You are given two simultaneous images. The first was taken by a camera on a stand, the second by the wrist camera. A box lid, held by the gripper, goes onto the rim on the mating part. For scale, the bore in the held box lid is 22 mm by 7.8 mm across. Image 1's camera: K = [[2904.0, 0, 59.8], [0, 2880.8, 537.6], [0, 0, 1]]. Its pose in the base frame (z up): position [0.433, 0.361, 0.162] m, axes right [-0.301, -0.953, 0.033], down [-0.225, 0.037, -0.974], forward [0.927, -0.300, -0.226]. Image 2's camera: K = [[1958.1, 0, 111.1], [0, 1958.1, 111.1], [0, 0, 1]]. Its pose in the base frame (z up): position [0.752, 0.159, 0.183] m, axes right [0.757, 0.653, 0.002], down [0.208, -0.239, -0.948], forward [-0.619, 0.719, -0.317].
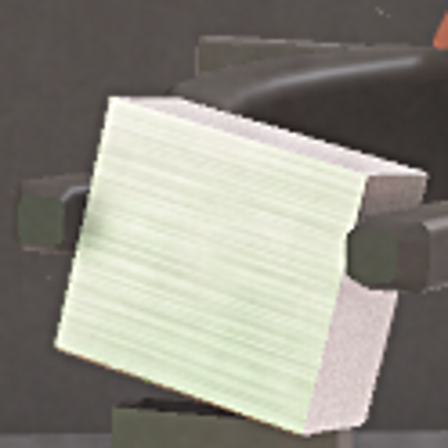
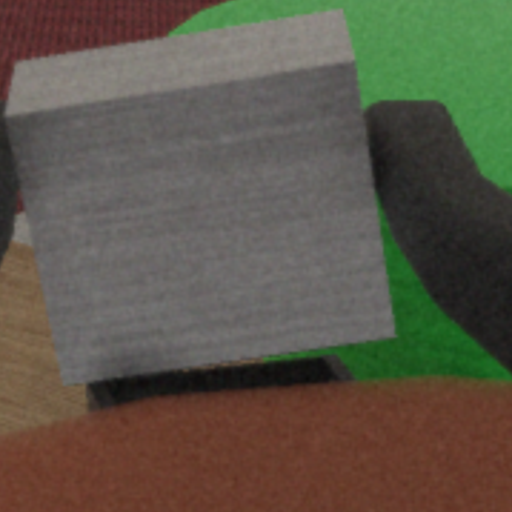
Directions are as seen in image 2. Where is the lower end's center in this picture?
[226, 329]
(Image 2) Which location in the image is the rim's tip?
[224, 384]
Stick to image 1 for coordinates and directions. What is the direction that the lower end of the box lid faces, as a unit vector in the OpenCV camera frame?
[-0.21, 0.94, 0.27]
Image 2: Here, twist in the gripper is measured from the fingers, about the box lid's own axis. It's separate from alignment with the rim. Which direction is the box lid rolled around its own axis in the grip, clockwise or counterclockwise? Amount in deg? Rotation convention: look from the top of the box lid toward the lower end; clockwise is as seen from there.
Clockwise, 2°
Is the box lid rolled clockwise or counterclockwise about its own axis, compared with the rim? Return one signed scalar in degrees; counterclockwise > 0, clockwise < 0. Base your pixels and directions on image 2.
-16
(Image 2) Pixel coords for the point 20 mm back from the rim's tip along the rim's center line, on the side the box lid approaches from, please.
[230, 139]
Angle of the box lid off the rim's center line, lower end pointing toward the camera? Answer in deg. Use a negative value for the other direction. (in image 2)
-4
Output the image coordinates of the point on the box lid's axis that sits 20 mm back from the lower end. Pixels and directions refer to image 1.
[261, 167]
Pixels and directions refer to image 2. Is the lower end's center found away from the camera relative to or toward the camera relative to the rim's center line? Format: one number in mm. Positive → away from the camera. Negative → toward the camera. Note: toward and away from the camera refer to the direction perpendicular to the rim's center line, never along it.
4.3
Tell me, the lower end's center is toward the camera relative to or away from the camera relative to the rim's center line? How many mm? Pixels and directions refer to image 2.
Away, 4.3 mm
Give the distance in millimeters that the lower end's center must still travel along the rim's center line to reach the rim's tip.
2.7 mm
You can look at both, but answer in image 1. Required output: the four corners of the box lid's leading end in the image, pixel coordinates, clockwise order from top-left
[54, 349], [122, 341], [363, 426], [301, 437]
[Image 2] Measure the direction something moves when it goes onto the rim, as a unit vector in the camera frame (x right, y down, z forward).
[0.00, 0.95, 0.32]
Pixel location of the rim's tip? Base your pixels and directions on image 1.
[233, 411]
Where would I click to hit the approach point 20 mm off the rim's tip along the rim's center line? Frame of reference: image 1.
[243, 188]
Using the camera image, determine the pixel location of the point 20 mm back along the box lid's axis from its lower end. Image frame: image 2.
[184, 96]
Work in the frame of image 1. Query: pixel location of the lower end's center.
[208, 387]
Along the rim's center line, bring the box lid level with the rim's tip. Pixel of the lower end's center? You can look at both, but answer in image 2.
[225, 360]
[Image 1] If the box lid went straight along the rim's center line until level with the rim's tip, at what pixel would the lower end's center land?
[206, 417]
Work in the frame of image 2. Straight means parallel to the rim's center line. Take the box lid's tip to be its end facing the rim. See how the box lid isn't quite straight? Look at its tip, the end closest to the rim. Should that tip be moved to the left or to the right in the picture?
Left
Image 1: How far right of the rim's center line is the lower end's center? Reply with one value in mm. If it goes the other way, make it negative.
-2.3
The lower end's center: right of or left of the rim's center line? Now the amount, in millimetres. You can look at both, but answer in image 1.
Left, 2.3 mm
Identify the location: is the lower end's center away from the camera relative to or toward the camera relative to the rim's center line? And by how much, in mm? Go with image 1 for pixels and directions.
Toward, 3.6 mm
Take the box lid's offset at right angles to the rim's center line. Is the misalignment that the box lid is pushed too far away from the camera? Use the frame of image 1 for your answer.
No
